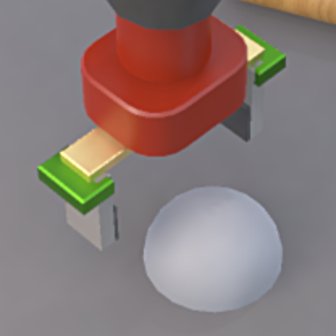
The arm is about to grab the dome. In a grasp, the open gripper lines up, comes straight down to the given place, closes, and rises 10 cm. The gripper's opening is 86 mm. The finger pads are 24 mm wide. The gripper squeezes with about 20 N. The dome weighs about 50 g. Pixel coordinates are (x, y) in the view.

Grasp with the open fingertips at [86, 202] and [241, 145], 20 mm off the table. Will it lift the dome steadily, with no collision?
No.
